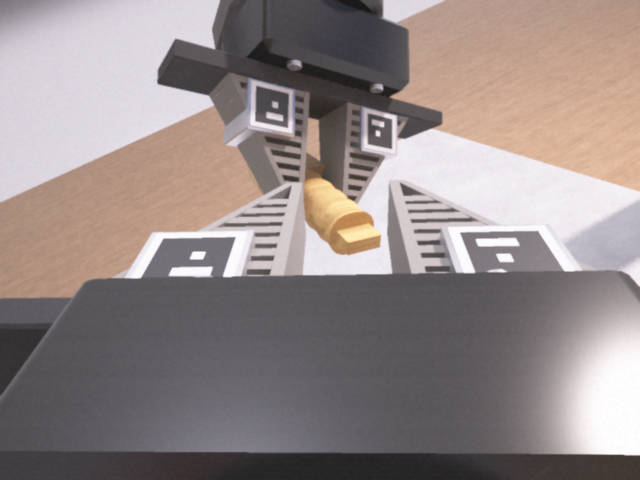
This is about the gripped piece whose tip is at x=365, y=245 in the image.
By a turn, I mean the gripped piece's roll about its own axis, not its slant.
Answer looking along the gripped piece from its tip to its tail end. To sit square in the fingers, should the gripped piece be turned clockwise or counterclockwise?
Clockwise
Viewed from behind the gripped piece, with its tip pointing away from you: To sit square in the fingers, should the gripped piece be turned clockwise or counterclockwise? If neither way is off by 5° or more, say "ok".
Counterclockwise
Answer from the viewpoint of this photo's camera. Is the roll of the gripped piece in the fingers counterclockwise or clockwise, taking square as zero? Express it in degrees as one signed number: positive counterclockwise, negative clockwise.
17
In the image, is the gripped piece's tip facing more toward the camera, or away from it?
Toward
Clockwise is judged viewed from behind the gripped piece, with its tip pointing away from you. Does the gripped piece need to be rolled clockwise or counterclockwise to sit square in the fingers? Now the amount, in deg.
Counterclockwise, 17°
